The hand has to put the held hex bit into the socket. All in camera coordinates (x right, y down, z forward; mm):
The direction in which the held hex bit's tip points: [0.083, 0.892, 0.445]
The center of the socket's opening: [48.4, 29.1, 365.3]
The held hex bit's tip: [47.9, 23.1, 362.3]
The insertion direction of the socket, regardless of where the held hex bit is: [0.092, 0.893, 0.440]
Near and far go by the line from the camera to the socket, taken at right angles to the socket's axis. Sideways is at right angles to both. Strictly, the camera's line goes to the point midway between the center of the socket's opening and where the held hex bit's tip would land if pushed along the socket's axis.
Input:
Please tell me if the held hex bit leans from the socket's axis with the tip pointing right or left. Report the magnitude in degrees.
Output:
Left, 1°
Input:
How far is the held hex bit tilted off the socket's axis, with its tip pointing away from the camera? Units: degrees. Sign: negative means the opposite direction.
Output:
0
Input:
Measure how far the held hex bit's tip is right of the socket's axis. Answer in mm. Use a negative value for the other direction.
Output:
0.1
